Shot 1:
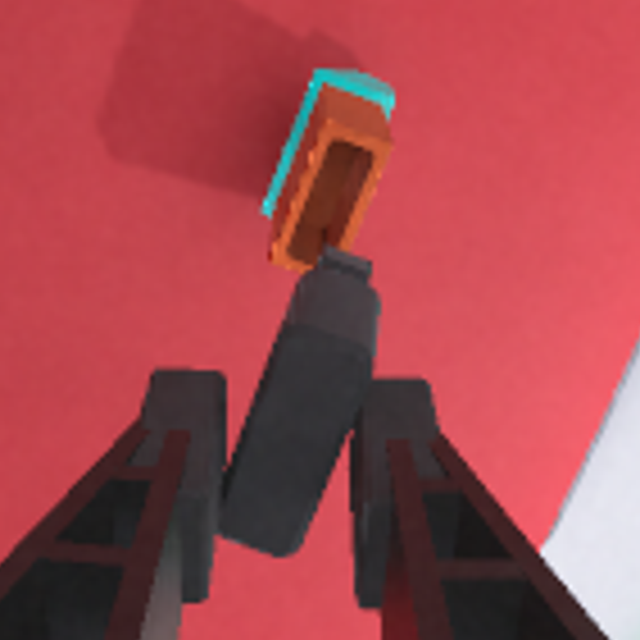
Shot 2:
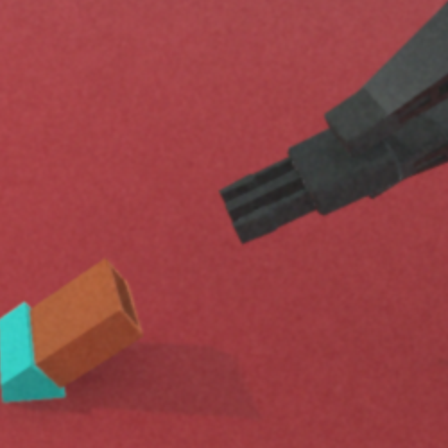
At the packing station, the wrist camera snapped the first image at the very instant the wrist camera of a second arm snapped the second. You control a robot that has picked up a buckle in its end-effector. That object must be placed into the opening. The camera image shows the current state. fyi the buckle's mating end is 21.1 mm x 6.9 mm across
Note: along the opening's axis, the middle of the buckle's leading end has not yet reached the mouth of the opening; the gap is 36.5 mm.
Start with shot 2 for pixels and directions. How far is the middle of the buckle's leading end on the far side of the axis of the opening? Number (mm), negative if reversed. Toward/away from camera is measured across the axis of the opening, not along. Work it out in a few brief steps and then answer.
Shot 2: tip at [229, 216], opening at [124, 295]
Shot 1: tip at [324, 316], opening at [329, 205]
Let g be the gap along the axis, d the offset away from shot 2's camera, and s the offset downward in shot 2
s ≈ -2.2 mm
In shot 2 it looks 36.3 mm out along the axis: 0.98 g + 0.22 d = 36.3
In shot 1 it looks -1.5 mm across the axis (right is positive): -0.85 d - 0.53 s = -1.5
Solving: g = 36.3 mm, d = 3.1 mm
So: +3.1

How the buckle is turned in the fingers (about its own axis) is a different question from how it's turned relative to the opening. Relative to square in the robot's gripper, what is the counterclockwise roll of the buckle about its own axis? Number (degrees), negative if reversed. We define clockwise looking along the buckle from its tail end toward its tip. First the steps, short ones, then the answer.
Across its tip, its midline runs from [225, 207] to [234, 225]
Square in the fingers, that would run from [226, 210] to [233, 223]
So it's rolled about 17° clockwise
So: -17

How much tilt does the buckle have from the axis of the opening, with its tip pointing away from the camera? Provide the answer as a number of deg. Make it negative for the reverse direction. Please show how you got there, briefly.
If it were straight, the buckle would be seen about 87° from end-on
It's seen about 88° from end-on
Its tail end leans 88 - 87 = 1° away from the camera, so its tip points towards the camera
So: -1

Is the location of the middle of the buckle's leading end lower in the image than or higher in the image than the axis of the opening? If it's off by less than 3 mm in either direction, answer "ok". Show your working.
Tip at [229, 216], opening at [124, 295]
Gap along the axis ≈ 36.5 mm
Pushed straight in, it lands at [122, 288]
Its miss has a component of 7.5 px up in the image
Scale that way ≈ 3.44 px/mm
Offset = 7.5 / 3.44 = 2.2 mm
So: ok

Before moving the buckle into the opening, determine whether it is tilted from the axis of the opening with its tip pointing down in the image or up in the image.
Up

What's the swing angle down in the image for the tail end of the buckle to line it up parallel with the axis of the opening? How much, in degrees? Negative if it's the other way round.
-8
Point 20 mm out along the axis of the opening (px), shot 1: [331, 248]
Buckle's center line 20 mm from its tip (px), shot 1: [310, 368]
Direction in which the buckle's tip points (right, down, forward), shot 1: [0.10, -0.08, 0.99]
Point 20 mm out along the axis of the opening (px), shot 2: [182, 257]
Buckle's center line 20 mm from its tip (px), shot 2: [298, 184]
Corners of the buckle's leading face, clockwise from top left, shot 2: [218, 189], [226, 207], [242, 245], [233, 227]
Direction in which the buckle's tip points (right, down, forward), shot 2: [-0.87, 0.40, 0.28]
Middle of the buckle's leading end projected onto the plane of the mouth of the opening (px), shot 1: [321, 225]
